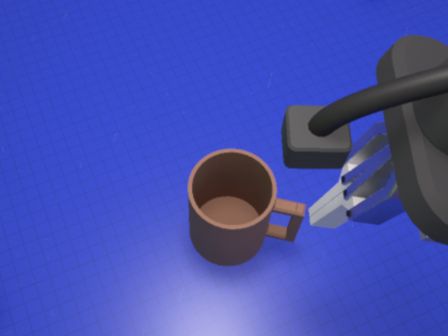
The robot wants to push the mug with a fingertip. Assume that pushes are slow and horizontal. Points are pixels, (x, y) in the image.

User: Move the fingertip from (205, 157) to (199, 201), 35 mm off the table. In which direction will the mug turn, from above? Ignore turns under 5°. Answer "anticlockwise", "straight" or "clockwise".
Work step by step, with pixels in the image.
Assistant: In the image, it goes mostly down.
The center of mass is at (235, 214).
The push's line passes left of the center of mass.
Pushing down, left of the center of mass, turns it counterclockwise.
Answer: anticlockwise
